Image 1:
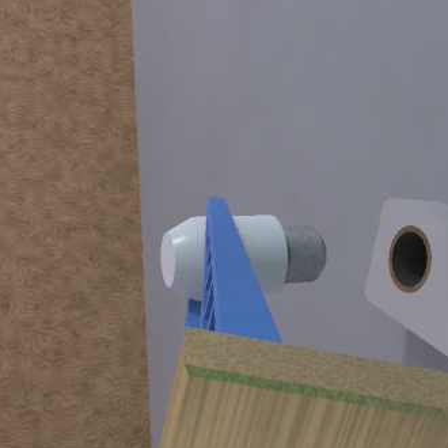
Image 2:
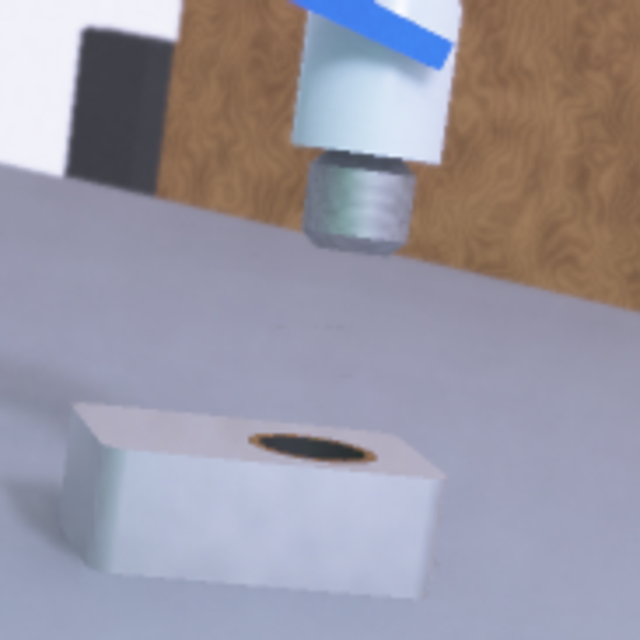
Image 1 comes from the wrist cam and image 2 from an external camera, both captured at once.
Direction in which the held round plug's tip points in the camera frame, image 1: [0.95, -0.03, 0.31]
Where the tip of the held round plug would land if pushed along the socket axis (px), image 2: (322, 449)
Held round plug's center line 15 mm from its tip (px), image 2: (366, 146)
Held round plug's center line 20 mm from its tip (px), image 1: (249, 256)
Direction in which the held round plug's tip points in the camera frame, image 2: [-0.13, 0.96, 0.23]
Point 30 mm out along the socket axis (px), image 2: (342, 246)

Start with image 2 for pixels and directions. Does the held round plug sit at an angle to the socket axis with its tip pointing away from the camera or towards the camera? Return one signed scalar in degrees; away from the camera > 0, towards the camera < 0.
-5

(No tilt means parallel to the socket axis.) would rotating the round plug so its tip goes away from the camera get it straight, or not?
yes
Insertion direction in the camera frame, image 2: [-0.14, 0.94, 0.31]
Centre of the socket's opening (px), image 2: (312, 448)
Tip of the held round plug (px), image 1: (317, 253)
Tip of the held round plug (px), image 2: (352, 251)
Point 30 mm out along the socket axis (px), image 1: (317, 255)

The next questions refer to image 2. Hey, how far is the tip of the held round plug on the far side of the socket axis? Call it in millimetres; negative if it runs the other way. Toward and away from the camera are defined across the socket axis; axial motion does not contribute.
0.4

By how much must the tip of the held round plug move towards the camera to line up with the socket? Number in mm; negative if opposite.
0.4
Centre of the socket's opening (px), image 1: (409, 259)
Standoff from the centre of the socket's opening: 29.4 mm
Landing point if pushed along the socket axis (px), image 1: (405, 257)

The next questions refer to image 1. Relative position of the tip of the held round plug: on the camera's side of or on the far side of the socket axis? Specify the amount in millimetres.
1.5 mm to the far side
